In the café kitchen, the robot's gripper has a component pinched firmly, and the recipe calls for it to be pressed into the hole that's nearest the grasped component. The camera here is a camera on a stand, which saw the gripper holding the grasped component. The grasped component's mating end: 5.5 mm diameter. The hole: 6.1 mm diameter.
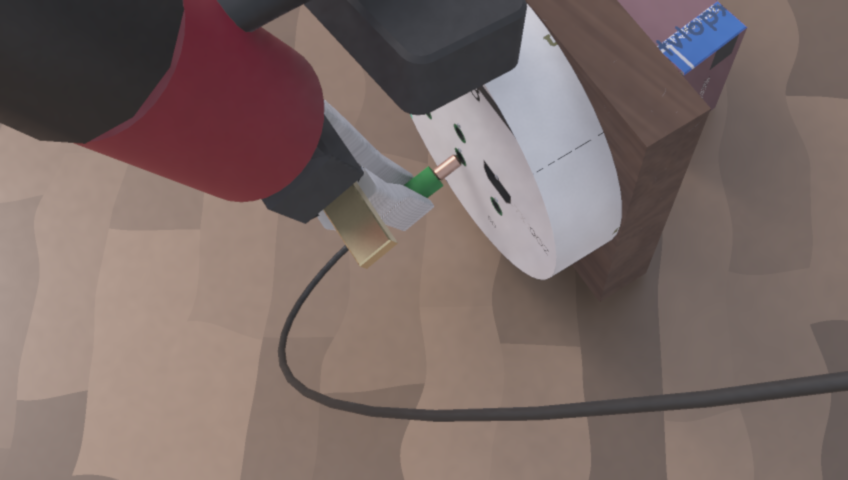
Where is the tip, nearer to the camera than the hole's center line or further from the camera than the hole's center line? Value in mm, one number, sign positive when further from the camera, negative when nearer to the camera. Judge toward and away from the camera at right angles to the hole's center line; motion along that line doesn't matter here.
+0.9
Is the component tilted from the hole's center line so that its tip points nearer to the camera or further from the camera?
Nearer
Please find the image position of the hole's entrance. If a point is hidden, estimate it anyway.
[460, 157]
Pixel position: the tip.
[458, 158]
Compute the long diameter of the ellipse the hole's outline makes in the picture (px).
16 px
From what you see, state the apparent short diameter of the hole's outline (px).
4 px
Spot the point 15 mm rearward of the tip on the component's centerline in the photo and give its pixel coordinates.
[427, 182]
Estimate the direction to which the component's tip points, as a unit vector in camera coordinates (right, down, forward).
[0.79, -0.60, -0.13]
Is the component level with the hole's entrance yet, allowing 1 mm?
Yes
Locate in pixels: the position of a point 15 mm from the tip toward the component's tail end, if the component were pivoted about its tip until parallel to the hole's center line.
[425, 177]
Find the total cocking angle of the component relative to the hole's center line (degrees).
18.2 deg
